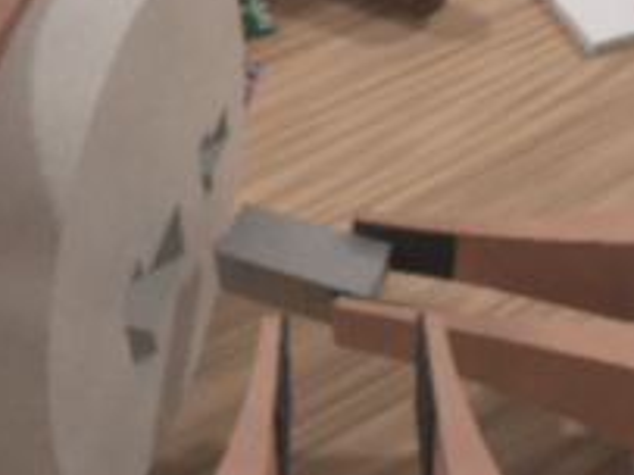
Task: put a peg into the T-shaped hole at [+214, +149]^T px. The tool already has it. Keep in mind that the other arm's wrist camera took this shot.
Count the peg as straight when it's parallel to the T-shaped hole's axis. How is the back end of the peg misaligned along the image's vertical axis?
Tilted down
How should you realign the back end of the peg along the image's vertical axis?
Tilt it up
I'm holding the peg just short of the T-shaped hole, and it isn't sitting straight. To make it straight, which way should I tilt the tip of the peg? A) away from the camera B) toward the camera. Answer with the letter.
B
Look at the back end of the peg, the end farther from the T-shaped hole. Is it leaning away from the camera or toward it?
Toward it
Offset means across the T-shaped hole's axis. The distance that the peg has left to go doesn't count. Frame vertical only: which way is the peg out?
Toward the bottom
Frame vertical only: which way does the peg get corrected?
Toward the top
